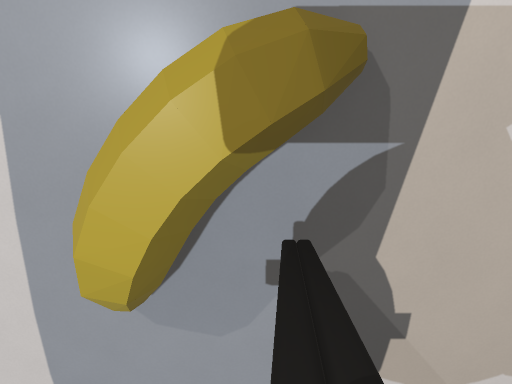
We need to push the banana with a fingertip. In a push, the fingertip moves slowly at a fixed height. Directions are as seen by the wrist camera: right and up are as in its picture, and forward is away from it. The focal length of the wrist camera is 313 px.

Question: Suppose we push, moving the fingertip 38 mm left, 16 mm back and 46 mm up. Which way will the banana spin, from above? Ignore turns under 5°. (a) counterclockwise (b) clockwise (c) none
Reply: a
